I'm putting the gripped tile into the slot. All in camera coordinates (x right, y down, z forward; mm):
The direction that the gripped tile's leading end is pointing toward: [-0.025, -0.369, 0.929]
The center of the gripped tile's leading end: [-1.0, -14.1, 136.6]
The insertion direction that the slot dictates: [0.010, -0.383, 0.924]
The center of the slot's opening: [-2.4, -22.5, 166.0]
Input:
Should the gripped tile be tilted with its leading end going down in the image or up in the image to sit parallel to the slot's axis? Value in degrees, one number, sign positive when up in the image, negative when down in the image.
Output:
1
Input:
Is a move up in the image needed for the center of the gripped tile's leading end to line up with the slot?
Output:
No
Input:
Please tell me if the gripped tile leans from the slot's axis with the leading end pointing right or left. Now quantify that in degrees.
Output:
2 degrees left
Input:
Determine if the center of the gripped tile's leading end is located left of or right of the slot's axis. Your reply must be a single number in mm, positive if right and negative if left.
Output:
1.7
